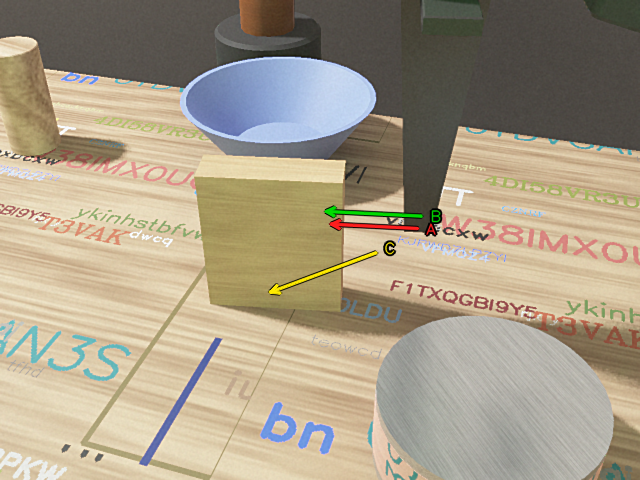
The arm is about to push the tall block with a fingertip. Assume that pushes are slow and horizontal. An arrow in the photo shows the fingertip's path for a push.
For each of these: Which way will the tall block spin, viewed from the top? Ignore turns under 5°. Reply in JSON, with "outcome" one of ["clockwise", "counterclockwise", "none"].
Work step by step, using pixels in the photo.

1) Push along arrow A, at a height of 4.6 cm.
Center of mass: (274, 236)
Path: (417, 228) to (331, 224)
Looking along the push, its line passes 0.1 cm left of the center of mass.
That leaves almost no lever to turn it.
Answer: {"outcome": "none"}
